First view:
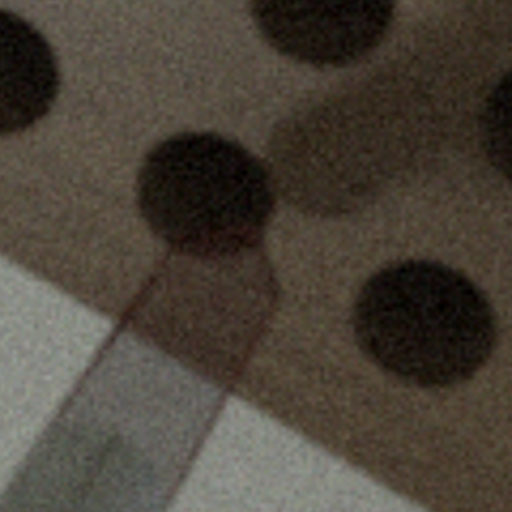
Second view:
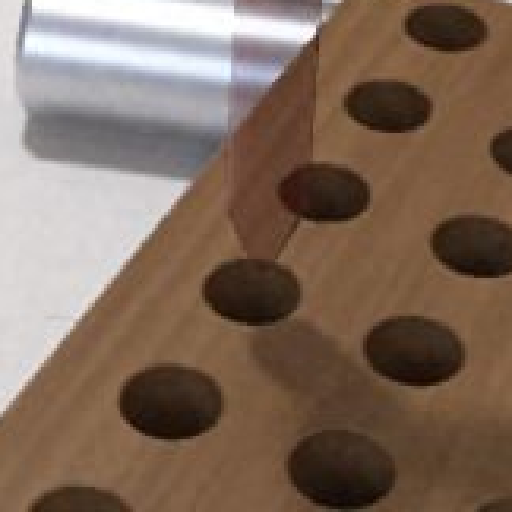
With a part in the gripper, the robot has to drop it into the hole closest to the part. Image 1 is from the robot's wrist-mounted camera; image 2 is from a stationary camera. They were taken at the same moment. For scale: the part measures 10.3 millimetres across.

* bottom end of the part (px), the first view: (246,238)
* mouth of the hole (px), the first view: (204,196)
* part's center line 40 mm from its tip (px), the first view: (100,477)
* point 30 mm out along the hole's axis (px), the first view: (127,356)
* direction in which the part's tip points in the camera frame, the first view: [0.39, -0.27, 0.88]
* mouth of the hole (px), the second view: (252,289)
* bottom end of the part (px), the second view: (262,265)
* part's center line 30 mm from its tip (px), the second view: (274,56)
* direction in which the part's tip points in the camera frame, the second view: [-0.04, 0.91, 0.40]
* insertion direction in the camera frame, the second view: [-0.04, 0.88, 0.47]
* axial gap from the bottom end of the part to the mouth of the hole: 8.7 mm
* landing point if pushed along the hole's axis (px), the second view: (258,318)
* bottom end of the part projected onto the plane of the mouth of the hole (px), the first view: (263,196)
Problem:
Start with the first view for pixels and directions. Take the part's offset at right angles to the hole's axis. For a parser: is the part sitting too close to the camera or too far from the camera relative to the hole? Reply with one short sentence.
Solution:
It is too close to the camera.
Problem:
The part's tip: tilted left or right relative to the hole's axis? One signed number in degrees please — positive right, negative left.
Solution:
+4
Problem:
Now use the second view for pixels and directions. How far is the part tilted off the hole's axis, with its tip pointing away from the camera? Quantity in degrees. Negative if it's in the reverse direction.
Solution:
-4
